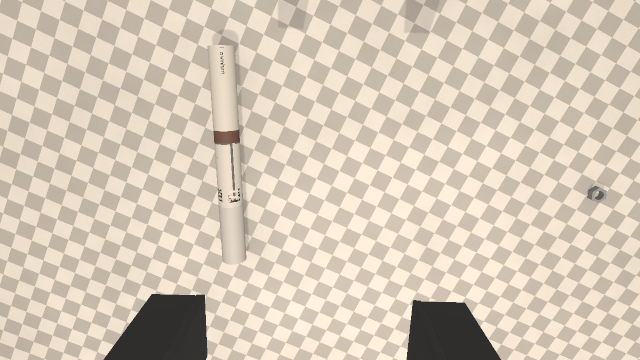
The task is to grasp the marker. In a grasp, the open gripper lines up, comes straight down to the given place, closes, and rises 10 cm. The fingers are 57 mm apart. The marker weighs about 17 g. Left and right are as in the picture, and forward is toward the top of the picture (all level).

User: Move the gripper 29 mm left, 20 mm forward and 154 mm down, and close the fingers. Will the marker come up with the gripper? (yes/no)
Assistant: no
